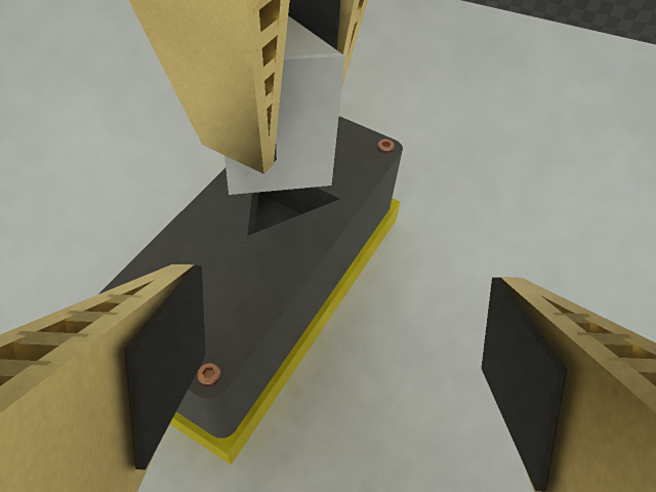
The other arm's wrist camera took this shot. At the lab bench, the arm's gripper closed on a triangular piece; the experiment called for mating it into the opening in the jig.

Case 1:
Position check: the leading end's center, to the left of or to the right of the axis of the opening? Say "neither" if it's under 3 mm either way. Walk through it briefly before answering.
Leading end at (277,170), opening at (281,196)
Gap along the axis ≈ 17.1 mm
Pushed straight in, it lands at (278,209)
Its miss has a component of 3.7 px to the left
Scale that way ≈ 3.27 px/mm
Offset = 3.7 / 3.27 = 1.1 mm
Answer: neither

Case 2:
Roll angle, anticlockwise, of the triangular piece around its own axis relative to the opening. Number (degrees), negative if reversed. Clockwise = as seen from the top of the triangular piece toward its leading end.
-19

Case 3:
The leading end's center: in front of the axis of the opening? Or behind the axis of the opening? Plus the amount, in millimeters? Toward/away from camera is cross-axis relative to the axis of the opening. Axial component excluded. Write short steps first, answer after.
Leading end at (277,170), opening at (281,196)
Gap along the axis ≈ 17.1 mm
Pushed straight in, it lands at (278,209)
Its miss has a component of 13.3 px toward the viewer
Scale that way ≈ 2.47 px/mm
Offset = 13.3 / 2.47 = 5.4 mm
Answer: in front, 5.4 mm

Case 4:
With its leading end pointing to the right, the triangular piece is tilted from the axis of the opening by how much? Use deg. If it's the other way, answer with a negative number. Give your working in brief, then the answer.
Leading end at (277,170)
10 mm back along its center line: (276,143)
If it were straight, that would be at (276,143)
The difference has a component of 0.7 px to the right
At about 3.79 px/mm, that's 0.7 / 3.79 = 0.2 mm
Its top leans asin(0.2 / 10) = 1° that way, so its leading end points to the left
Answer: -1
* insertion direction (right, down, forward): [-0.04, 0.60, 0.80]
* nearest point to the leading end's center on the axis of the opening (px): (280,156)
